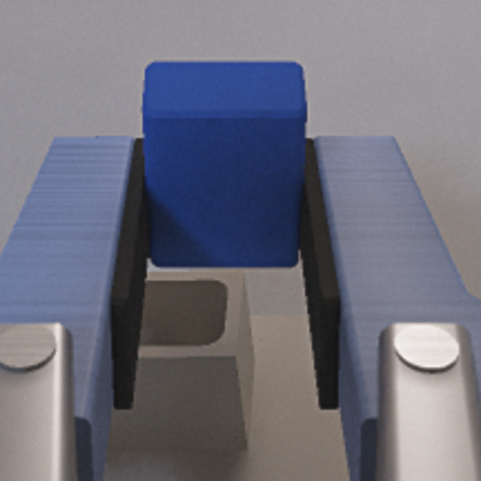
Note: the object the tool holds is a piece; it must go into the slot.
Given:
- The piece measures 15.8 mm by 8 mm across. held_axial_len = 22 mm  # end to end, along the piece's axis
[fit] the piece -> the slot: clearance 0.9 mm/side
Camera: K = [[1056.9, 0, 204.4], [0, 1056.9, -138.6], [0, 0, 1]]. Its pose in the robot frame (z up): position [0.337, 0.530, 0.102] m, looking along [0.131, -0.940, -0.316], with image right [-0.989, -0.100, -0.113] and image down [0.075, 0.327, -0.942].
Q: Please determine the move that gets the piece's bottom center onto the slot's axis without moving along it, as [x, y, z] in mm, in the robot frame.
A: [9.3, 1.9, 0.0]

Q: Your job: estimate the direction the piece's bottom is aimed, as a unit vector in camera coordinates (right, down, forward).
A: [0.01, 0.86, 0.50]

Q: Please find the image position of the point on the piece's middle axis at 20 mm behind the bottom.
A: [224, 101]

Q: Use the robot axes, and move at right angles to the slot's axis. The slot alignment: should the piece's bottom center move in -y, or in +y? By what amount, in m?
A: +y, 0.0019 m

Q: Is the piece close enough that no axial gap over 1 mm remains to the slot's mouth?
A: no

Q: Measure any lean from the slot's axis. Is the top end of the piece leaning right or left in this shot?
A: Right.

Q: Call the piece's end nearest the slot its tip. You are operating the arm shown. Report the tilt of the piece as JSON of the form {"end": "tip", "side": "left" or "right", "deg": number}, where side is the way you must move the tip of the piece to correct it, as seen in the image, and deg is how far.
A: {"end": "tip", "side": "right", "deg": 4}

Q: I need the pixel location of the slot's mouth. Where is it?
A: [146, 312]

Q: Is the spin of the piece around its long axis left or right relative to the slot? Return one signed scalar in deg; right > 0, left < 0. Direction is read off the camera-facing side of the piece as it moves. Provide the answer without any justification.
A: 4

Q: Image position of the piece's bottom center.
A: [224, 240]

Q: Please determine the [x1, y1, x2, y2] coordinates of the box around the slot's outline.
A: [58, 279, 230, 347]

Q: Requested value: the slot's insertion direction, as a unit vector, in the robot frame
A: [0.00, 0.00, -1.00]

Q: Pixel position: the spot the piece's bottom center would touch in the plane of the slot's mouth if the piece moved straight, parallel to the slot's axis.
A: [231, 298]

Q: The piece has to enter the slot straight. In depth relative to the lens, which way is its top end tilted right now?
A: Toward the lens

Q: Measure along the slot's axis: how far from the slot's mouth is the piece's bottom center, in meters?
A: 0.0078 m

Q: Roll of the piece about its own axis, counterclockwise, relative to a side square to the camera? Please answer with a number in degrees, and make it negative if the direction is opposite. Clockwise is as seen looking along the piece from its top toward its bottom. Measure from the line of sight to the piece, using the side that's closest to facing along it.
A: 0

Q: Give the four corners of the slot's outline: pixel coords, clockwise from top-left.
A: [77, 282], [230, 279], [222, 345], [58, 347]
